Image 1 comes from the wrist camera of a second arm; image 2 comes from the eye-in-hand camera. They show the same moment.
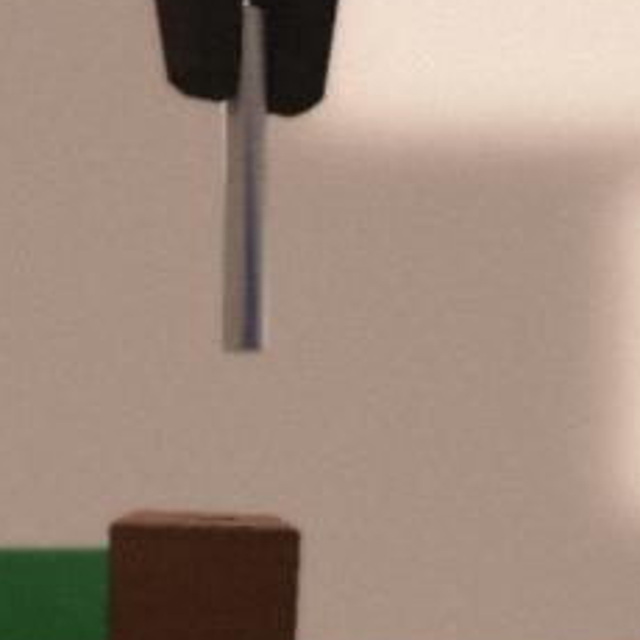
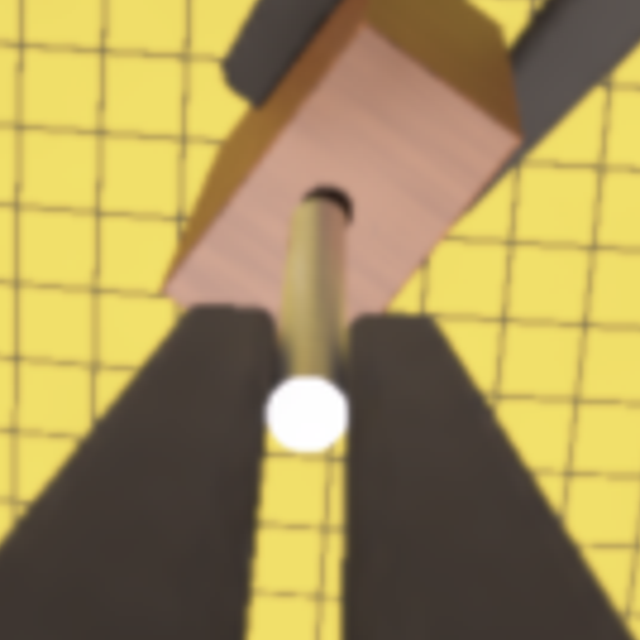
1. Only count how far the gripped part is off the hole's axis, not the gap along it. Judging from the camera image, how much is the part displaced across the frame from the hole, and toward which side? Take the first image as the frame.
2.4 mm toward the right
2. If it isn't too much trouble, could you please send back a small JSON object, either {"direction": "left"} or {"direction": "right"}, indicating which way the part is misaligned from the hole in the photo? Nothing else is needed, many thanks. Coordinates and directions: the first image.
{"direction": "right"}
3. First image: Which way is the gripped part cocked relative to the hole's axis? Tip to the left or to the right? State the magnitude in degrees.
2 degrees right
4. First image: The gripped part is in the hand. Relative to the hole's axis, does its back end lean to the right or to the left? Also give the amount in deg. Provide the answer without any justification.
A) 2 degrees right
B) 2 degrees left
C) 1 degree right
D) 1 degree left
B
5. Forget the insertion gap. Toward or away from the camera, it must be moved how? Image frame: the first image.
Away from the camera
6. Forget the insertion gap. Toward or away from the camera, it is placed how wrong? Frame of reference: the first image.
Too much toward the camera
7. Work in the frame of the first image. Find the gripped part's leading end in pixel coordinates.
(245, 351)
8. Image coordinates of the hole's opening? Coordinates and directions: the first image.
(216, 518)
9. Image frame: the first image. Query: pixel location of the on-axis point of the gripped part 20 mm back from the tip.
(244, 170)
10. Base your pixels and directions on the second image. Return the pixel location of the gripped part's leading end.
(318, 227)
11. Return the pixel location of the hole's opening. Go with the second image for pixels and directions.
(327, 210)
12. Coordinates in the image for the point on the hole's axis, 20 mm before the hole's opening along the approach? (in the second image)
(314, 281)
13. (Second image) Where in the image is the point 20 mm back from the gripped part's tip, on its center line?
(313, 311)
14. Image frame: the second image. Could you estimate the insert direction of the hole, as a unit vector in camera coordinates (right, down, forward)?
[0.06, -0.20, 0.98]
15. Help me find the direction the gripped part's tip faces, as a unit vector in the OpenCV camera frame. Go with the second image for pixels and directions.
[0.02, -0.20, 0.98]
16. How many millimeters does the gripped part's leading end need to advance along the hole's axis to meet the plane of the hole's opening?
18.3 mm
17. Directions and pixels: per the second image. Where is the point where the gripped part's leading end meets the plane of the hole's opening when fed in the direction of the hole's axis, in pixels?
(329, 167)
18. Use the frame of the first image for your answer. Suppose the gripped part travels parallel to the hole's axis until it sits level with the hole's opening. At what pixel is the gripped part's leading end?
(238, 520)
